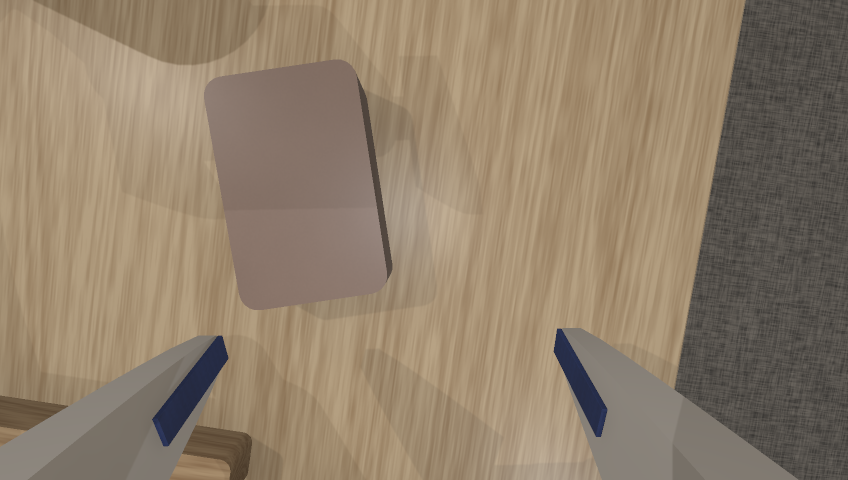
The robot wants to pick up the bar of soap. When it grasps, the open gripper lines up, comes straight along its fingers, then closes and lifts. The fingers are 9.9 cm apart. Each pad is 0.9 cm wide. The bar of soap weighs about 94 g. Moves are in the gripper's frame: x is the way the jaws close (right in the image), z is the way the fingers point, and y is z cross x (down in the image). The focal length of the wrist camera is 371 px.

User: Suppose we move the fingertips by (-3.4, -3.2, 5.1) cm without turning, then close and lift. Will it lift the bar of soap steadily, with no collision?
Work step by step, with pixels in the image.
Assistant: Open fingertips: (182, 197) and (434, 192)
Their height above the table: 1.4 cm
Way in: clear.
The fingers overlap it by 1.3 cm from their tips.
Width at the pads: 5.6 cm
Once gripped, the pads press on it about 5° from head-on.
Weight: about 94 g
Center of mass: (307, 189)
The pads can hold that.
Answer: Yes.

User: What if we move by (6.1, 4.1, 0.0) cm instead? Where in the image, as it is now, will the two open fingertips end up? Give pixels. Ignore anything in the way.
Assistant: (430, 437) and (717, 431)

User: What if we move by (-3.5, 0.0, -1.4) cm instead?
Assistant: (66, 384) and (440, 376)

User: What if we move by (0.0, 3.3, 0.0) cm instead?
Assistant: (248, 426) and (542, 419)

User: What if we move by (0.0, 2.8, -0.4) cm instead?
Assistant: (239, 426) and (548, 420)

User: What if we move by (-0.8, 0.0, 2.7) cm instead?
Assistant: (239, 299) and (509, 293)
